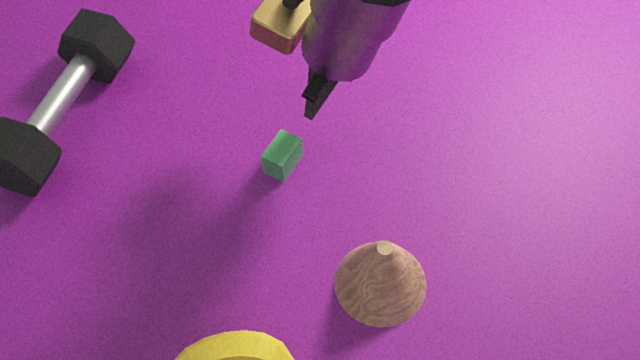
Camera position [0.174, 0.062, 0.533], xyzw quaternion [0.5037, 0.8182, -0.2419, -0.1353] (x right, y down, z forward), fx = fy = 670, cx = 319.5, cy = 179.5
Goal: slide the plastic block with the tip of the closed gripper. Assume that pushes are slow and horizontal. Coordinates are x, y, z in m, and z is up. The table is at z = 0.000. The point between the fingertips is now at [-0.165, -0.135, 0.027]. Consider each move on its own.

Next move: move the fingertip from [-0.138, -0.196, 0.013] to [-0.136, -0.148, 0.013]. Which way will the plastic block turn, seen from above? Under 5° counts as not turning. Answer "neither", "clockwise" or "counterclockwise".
clockwise

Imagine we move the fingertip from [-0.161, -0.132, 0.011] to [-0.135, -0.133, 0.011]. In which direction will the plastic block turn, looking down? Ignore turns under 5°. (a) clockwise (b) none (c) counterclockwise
a

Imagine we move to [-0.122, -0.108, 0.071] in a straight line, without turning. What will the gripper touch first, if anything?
Nothing

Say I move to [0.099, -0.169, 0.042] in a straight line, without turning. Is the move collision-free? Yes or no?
Yes

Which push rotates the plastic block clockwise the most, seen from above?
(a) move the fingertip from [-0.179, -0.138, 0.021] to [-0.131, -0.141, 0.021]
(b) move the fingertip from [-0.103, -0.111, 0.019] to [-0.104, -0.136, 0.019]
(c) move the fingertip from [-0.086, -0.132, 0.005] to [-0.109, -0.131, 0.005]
(b)

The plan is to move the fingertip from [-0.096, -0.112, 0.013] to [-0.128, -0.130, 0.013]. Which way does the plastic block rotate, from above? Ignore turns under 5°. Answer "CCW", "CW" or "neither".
CCW

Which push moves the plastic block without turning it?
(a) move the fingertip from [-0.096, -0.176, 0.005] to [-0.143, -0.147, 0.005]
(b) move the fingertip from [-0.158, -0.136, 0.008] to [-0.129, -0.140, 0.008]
(b)
